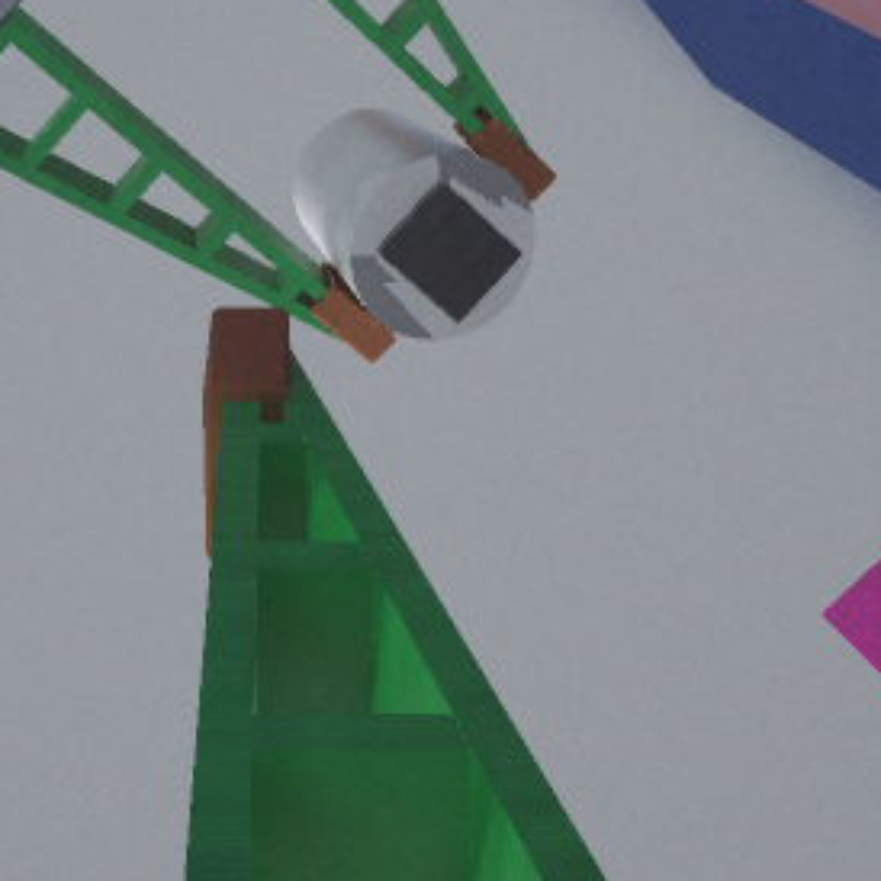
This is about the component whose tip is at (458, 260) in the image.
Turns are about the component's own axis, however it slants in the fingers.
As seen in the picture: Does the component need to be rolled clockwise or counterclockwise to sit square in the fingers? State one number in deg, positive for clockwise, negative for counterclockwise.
0
